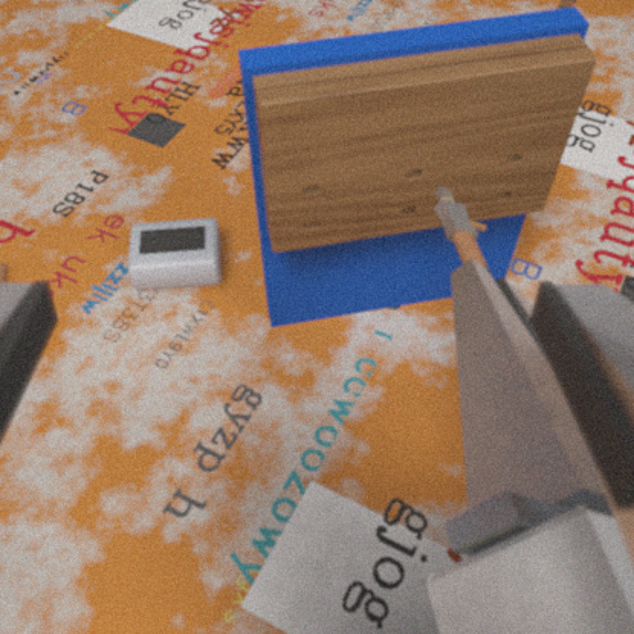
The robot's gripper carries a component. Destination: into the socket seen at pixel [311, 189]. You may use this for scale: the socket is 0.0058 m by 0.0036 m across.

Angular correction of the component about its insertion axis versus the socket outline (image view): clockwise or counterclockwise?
counterclockwise
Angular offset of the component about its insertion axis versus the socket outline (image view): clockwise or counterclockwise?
clockwise
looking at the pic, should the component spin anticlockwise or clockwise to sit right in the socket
anticlockwise
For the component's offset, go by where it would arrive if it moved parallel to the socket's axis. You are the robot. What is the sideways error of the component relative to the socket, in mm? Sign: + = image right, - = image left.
+39 mm
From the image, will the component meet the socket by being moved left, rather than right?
Yes
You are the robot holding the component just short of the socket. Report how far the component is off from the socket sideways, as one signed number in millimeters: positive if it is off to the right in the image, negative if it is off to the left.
+39 mm
